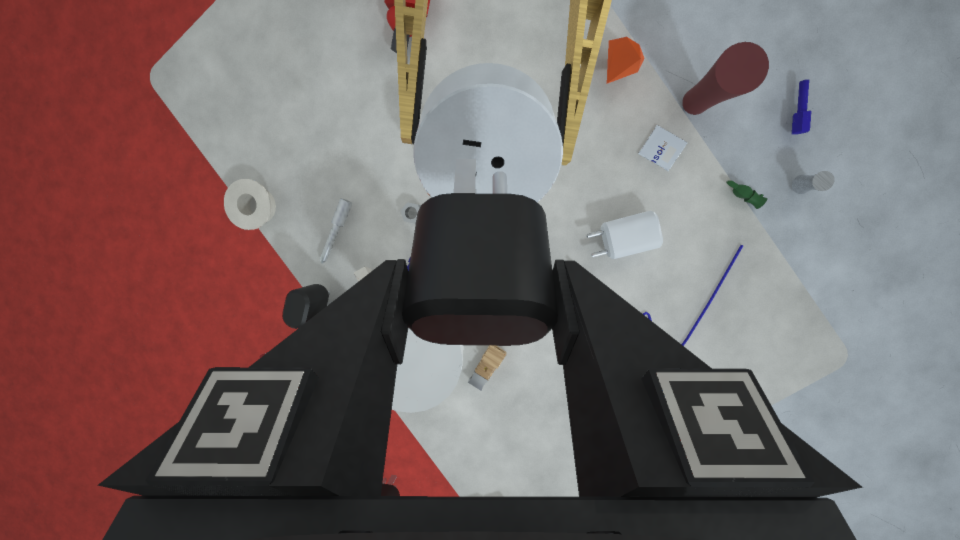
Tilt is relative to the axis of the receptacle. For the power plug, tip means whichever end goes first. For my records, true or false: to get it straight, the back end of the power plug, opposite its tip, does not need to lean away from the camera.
True
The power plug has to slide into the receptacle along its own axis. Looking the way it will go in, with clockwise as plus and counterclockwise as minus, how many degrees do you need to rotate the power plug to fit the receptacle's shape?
+8°
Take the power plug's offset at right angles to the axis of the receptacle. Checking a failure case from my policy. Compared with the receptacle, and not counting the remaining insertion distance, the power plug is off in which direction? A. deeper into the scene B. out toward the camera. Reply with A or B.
B
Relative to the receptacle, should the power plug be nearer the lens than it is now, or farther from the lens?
Farther
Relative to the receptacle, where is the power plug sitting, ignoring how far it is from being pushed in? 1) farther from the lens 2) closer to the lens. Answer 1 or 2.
2
